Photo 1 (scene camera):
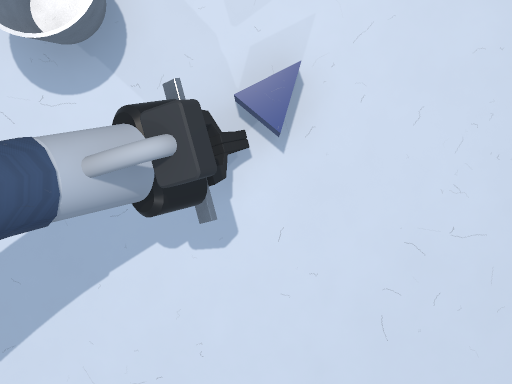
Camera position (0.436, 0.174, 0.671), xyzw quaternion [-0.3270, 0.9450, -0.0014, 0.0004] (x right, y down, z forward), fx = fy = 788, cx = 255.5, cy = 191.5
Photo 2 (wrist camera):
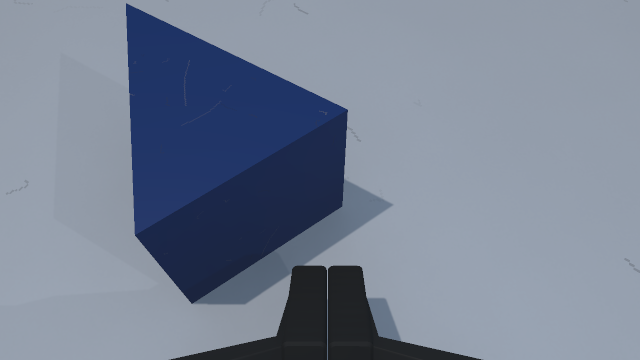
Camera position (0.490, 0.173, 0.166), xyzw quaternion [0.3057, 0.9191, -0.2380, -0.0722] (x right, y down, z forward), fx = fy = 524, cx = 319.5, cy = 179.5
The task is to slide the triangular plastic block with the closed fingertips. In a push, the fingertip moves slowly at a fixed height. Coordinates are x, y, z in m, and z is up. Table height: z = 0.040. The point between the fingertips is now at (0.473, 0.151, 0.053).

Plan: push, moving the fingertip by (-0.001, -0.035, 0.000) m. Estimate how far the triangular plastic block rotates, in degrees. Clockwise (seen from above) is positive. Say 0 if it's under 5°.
0

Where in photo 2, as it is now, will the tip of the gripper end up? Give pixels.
(240, 200)

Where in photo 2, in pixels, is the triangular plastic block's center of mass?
(221, 161)

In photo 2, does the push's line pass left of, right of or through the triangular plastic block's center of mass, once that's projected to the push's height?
Through it
